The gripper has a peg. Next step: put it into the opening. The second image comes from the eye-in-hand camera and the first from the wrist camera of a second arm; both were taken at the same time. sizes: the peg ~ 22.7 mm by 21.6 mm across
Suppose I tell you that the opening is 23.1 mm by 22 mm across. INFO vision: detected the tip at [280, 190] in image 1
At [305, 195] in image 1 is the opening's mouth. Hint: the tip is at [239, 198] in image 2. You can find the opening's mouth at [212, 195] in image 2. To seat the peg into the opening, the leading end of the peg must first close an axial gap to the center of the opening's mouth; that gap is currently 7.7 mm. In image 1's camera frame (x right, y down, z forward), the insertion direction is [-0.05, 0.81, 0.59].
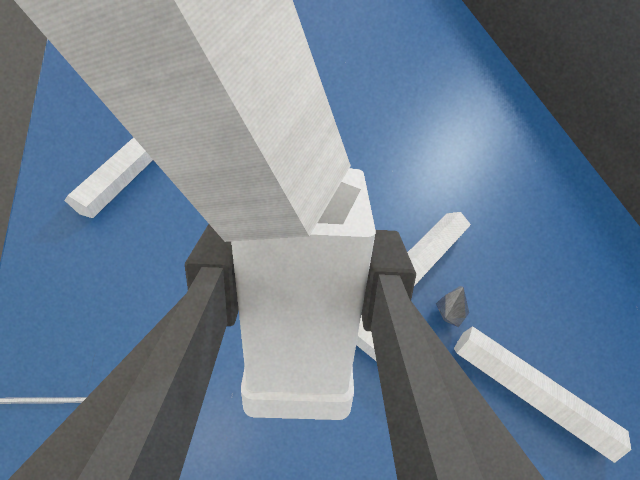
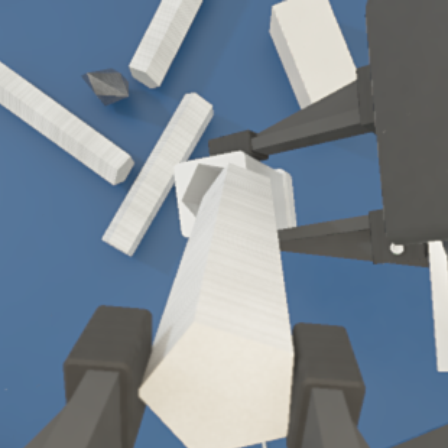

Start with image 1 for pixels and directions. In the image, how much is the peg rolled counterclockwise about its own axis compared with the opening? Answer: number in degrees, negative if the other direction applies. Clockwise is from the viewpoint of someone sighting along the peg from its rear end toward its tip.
-12
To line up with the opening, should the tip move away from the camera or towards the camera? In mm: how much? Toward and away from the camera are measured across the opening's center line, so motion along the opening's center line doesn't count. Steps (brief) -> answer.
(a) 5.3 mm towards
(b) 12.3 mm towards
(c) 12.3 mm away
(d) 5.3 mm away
Image 1: tip at [280, 190], opening at [305, 195]
Image 2: tip at [239, 198], opening at [212, 195]
Let g be the gap along the axis, d the offset away from image 1's camera, and s the offset to the right in image 1
s ≈ -4.5 mm
In image 1 it looks 0.6 mm out along the axis: 0.87 g + 0.49 d + 0.02 s = 0.6
In image 2 it looks -8.8 mm out along the axis: 0.4 g + 0.82 d + 0.4 s = -8.8
Solving: g = 7.7 mm, d = -12.3 mm
Final answer: c
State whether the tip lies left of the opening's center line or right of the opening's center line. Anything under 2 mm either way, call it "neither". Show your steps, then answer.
Tip at [280, 190], opening at [305, 195]
Gap along the axis ≈ 7.7 mm
Pushed straight in, it lands at [280, 229]
Its miss has a component of 24.3 px left
Scale that way ≈ 5.37 px/mm
Offset = 24.3 / 5.37 = 4.5 mm
Final answer: left
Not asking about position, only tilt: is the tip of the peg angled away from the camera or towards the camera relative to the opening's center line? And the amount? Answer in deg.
away, 15°
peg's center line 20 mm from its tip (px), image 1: [214, 78]
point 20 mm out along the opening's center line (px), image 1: [309, 91]
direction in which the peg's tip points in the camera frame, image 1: [0.32, 0.59, 0.75]
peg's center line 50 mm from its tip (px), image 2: [235, 247]
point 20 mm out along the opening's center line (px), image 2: [187, 188]
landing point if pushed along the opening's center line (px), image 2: [247, 201]
